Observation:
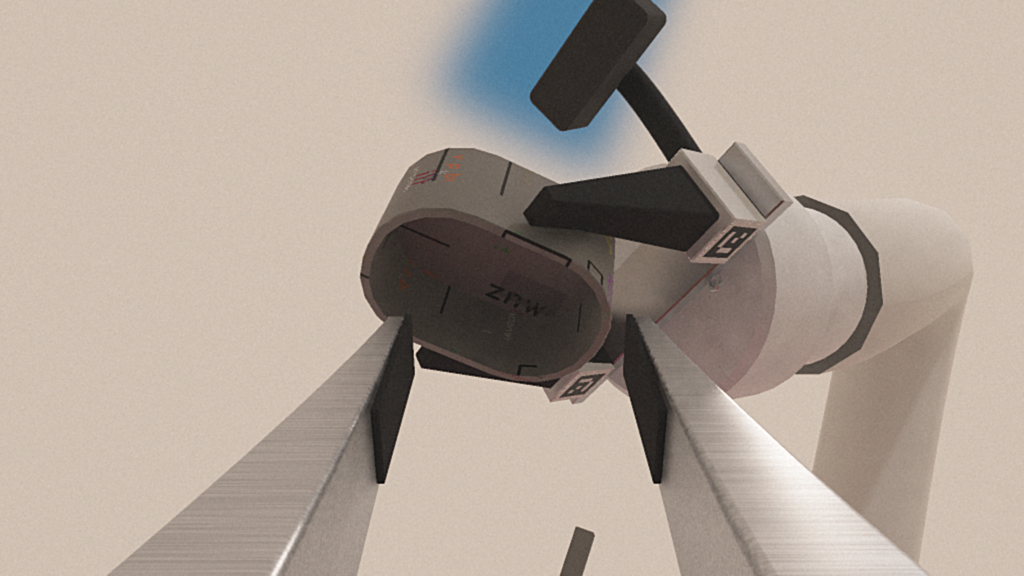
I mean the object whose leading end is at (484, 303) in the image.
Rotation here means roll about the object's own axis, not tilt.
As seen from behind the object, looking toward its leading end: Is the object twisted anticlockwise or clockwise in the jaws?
clockwise
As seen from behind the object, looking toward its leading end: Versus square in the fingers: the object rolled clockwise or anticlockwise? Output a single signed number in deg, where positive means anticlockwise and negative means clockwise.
-8
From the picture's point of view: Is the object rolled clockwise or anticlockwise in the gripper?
anticlockwise
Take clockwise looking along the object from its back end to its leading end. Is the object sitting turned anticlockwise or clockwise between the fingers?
clockwise
